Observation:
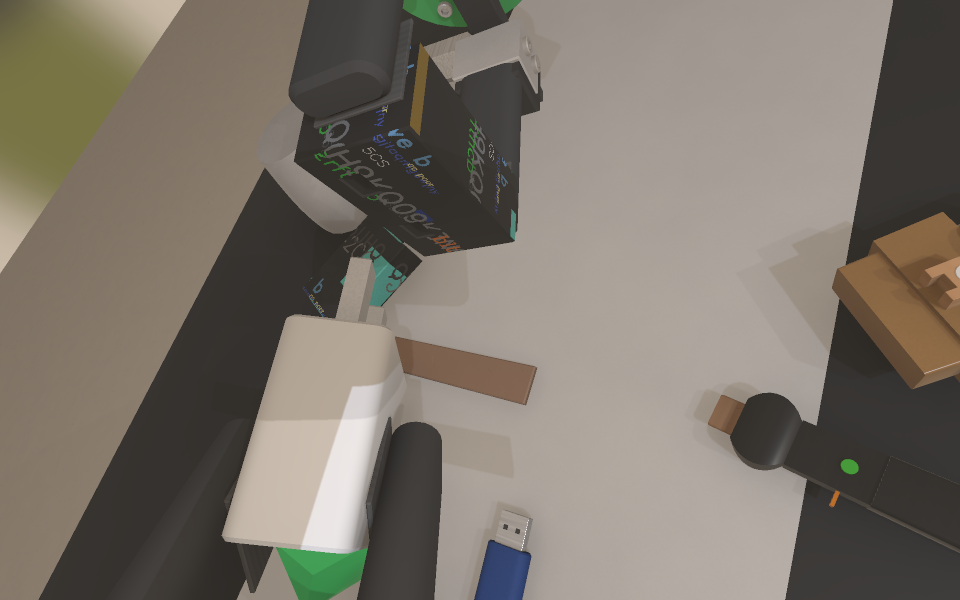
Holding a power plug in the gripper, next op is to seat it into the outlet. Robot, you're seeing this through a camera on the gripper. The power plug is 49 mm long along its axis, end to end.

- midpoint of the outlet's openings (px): (391, 210)
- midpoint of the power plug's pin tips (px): (371, 289)
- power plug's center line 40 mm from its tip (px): (328, 486)
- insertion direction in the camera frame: [0.05, -0.94, 0.33]
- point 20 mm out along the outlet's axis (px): (381, 289)
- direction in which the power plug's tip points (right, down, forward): [0.10, -0.90, 0.43]
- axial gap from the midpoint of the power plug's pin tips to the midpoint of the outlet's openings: 21 mm
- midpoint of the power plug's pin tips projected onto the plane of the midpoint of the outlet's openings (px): (383, 203)

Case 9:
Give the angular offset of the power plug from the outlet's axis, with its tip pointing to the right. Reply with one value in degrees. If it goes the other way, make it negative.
4

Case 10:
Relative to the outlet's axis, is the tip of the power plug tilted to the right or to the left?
right

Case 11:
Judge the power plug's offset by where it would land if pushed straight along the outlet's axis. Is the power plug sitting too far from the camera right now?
No

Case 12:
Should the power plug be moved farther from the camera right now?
Yes

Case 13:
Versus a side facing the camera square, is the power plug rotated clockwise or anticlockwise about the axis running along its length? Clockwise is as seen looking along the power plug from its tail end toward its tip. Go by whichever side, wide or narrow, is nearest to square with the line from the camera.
anticlockwise

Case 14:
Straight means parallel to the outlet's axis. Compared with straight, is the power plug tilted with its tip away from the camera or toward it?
It's tilted with its tip away from the camera.

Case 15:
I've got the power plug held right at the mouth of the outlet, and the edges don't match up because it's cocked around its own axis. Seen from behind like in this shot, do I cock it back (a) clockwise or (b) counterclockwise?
b

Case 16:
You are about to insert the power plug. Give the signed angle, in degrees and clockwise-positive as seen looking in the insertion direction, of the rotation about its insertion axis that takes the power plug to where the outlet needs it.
-30°

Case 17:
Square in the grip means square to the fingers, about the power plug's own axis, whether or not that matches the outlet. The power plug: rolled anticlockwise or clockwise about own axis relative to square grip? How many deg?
clockwise, 2°
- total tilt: 7°
